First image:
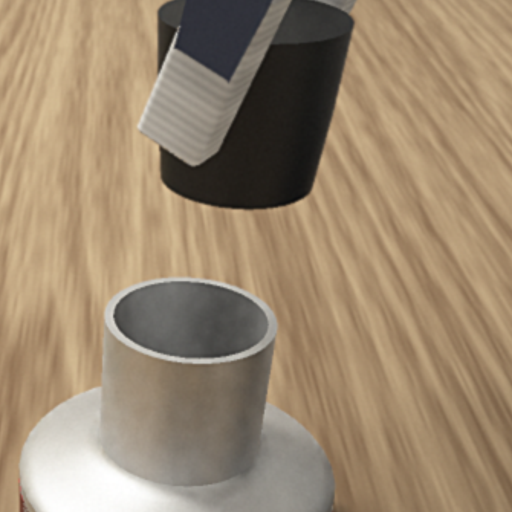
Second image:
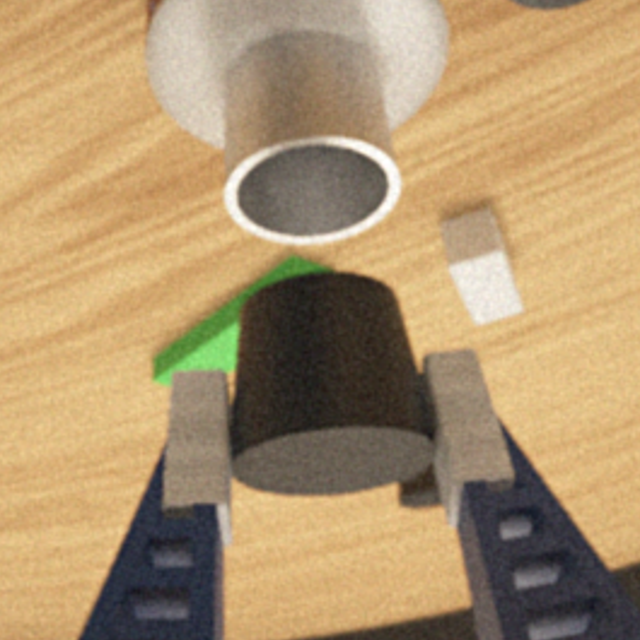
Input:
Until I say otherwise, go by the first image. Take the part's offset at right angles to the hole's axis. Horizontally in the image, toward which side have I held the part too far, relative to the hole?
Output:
The right.

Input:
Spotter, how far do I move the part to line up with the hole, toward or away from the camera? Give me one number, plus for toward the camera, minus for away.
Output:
-1 mm

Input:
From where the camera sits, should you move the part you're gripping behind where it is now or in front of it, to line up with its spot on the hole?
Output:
Behind
